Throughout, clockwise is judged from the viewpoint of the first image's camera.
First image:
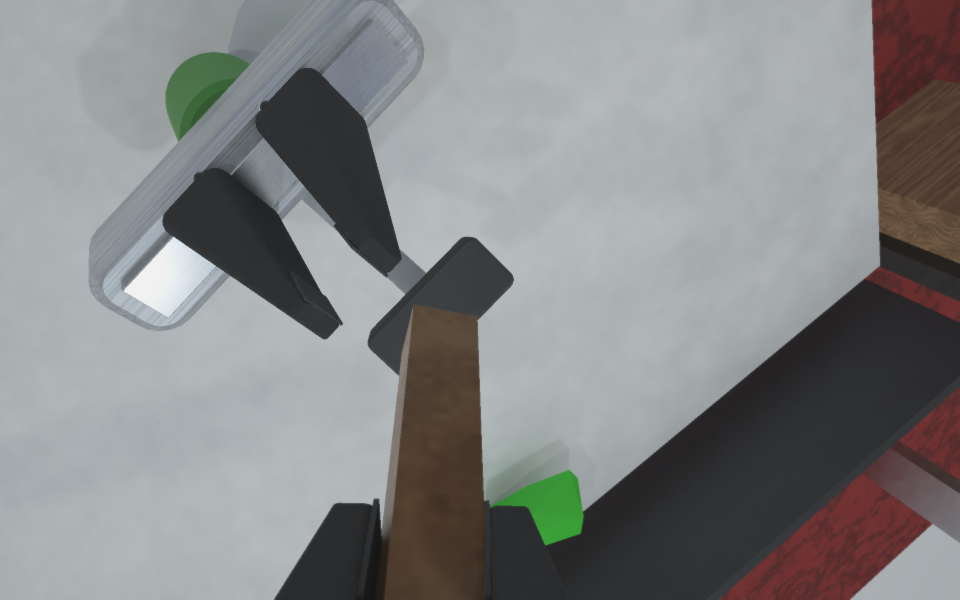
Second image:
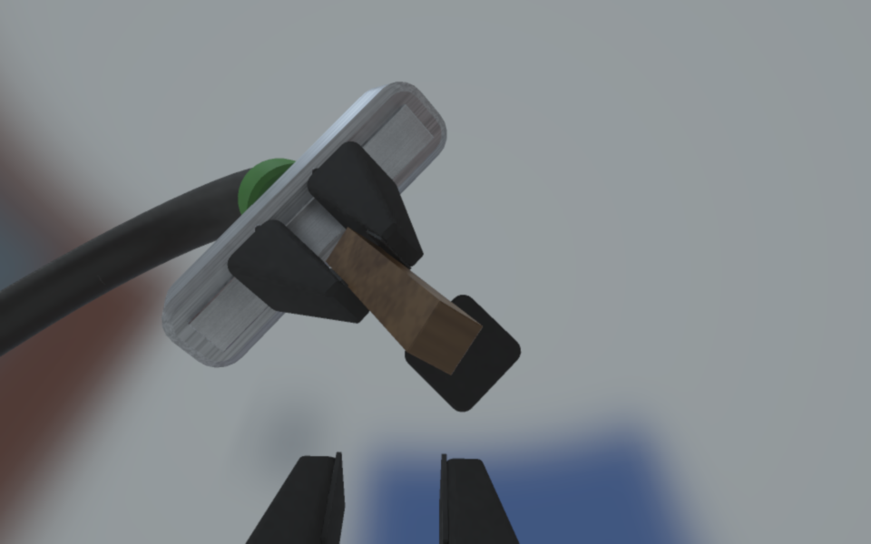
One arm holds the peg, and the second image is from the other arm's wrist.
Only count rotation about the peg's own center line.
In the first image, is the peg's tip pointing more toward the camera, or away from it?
away

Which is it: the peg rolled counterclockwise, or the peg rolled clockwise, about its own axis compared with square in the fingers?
clockwise

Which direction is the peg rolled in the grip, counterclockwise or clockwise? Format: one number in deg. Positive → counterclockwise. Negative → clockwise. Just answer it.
-12.6
